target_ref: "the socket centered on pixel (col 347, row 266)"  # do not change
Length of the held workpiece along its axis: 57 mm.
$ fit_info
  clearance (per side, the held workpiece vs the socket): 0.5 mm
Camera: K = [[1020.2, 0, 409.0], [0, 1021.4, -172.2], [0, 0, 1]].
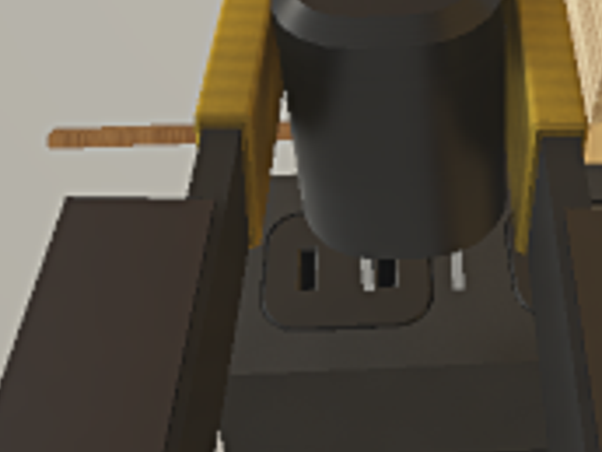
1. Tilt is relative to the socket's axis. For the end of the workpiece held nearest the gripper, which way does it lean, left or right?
left

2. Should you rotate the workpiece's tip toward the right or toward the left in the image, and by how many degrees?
Toward the left, 3°

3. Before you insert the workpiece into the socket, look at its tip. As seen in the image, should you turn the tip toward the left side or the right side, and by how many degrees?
The left side, 3 degrees

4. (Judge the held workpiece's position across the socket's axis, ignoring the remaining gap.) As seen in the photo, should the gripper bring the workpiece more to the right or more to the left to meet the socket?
It should bring it more to the left.

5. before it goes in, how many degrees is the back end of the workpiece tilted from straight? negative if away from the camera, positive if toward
-2°

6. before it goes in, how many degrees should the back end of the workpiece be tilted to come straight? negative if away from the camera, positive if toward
+2°

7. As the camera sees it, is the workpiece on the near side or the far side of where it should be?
the near side

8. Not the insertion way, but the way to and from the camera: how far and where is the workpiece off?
9.6 mm too close to the camera
